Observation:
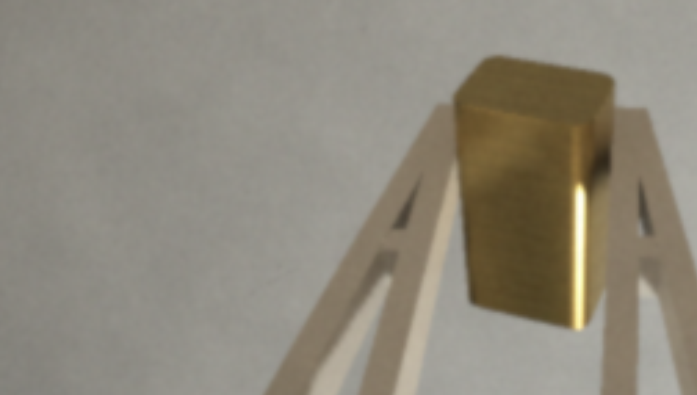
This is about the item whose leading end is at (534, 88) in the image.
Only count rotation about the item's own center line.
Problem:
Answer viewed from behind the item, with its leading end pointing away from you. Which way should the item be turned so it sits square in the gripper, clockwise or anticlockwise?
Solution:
clockwise
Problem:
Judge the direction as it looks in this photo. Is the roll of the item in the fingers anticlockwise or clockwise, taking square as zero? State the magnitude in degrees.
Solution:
clockwise, 15°
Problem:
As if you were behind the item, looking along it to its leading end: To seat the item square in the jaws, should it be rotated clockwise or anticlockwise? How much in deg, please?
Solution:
clockwise, 15°
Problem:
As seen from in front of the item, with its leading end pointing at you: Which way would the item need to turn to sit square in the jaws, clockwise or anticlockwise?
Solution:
anticlockwise
